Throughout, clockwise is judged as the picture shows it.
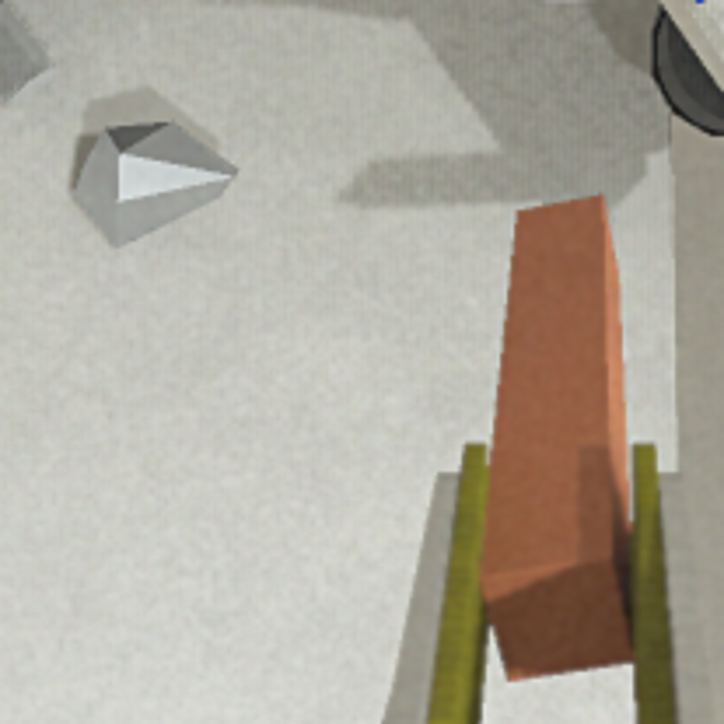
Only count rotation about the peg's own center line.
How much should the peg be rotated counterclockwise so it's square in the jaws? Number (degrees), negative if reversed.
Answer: -11.0
